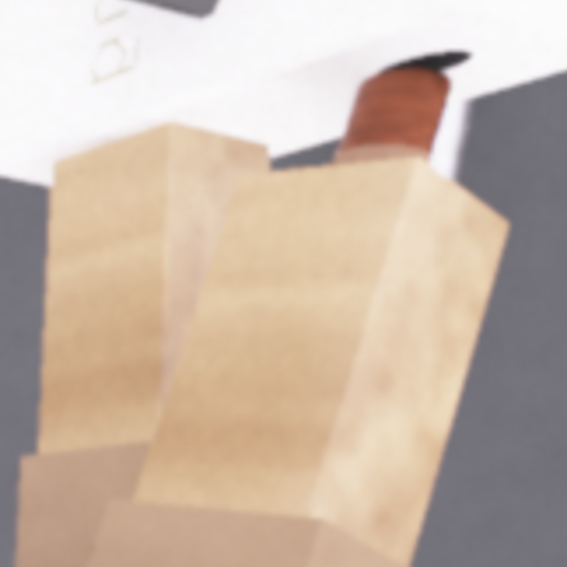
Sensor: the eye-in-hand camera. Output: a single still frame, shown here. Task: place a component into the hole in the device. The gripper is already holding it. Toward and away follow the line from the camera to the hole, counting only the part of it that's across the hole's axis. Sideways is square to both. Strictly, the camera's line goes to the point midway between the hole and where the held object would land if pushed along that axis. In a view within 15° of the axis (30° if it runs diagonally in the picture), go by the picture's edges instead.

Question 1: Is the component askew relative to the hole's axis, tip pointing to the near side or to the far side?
far side
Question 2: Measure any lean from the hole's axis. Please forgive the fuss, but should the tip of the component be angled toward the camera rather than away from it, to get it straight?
Yes
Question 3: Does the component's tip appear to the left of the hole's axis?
yes
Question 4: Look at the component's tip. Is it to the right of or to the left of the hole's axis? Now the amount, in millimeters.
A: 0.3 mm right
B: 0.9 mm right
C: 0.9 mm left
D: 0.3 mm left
C
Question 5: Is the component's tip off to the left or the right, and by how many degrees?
The right, 13.9°
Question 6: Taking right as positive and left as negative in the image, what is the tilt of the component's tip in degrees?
13.9°
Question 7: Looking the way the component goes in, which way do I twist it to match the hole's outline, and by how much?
Counterclockwise, 6.9°
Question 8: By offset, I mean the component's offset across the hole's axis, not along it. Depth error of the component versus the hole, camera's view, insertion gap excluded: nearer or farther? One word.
farther
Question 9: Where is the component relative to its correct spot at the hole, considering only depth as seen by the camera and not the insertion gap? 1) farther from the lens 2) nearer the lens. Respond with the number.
1
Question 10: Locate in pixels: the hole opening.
x=423, y=65
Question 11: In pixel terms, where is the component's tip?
x=405, y=82
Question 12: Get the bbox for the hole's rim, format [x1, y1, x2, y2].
[374, 49, 475, 81]
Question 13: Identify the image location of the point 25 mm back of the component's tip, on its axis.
x=273, y=508
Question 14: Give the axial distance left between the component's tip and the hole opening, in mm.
0.6 mm
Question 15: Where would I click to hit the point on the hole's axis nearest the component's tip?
x=423, y=76
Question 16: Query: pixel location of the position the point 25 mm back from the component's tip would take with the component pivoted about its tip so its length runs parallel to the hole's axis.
x=399, y=541
